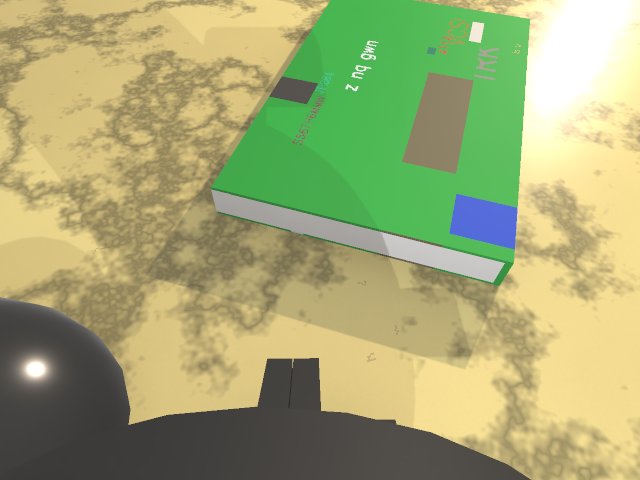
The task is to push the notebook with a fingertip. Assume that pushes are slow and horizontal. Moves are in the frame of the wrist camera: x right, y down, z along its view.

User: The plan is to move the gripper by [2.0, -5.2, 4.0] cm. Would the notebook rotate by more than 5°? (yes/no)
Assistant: no
